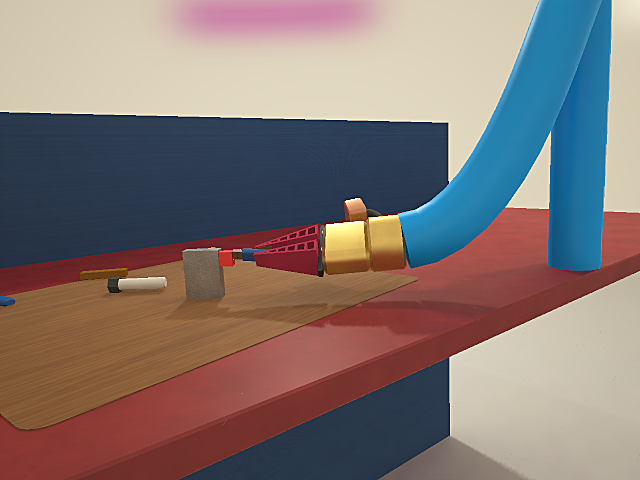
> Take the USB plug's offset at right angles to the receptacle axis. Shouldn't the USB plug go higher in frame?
No
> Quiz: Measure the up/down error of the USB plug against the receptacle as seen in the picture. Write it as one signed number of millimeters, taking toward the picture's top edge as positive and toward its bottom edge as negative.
+4.8 mm
